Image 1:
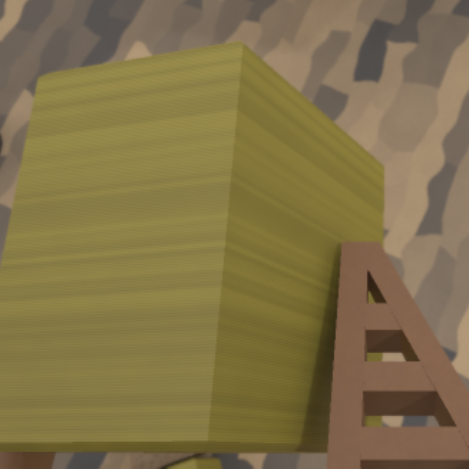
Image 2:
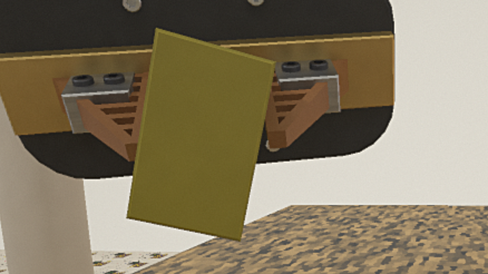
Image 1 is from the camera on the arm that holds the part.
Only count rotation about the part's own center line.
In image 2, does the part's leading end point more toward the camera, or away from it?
Toward
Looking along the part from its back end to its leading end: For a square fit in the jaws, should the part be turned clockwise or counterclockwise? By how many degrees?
Clockwise, 19°
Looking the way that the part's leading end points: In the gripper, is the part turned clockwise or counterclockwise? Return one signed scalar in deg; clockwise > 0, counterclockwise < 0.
-19
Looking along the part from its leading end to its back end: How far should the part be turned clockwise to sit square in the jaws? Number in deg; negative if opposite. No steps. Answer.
-19
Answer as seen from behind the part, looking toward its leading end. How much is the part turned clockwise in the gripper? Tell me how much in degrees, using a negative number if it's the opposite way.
-19
